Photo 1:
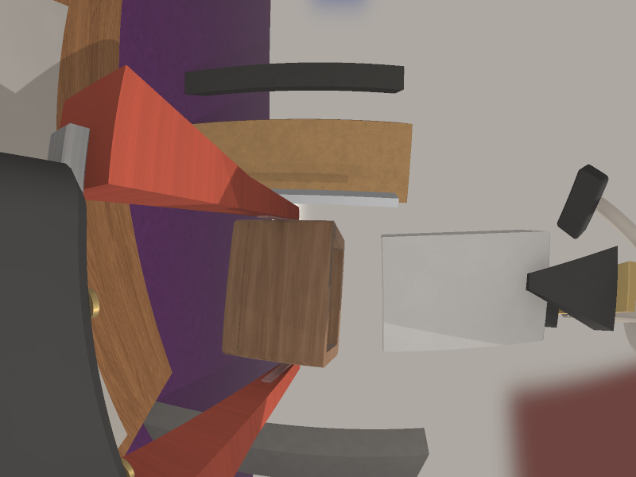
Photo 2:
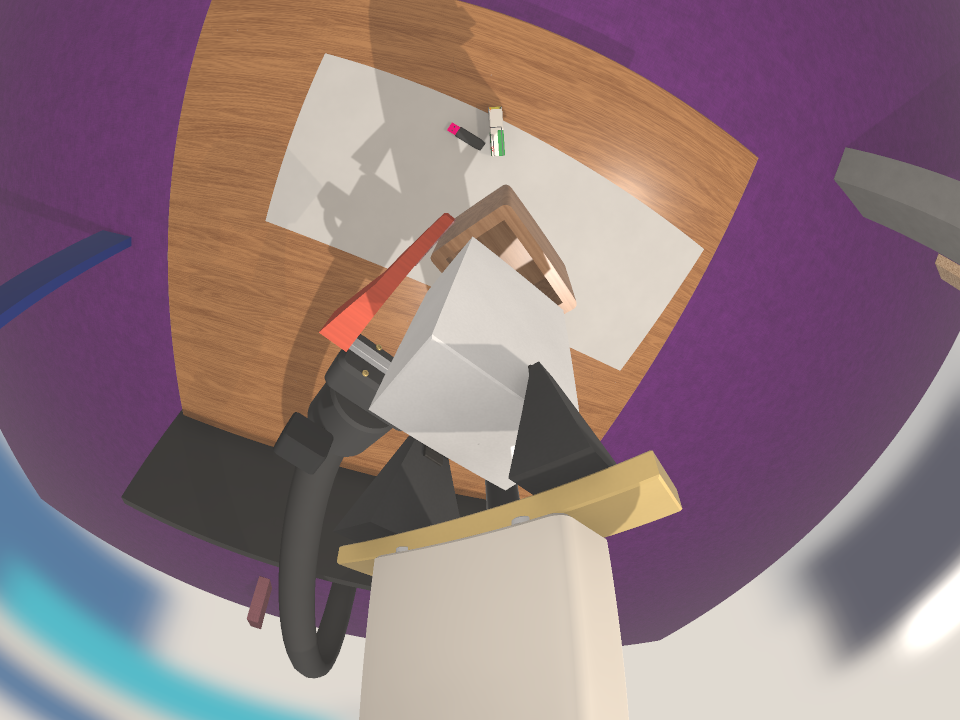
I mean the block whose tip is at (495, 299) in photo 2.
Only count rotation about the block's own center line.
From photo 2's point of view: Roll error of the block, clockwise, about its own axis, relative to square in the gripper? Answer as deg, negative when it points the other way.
-15

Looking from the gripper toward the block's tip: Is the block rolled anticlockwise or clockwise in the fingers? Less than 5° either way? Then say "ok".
anticlockwise

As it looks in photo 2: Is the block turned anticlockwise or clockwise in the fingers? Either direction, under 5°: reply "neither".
anticlockwise

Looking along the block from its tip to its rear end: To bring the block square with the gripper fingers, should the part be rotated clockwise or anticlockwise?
anticlockwise
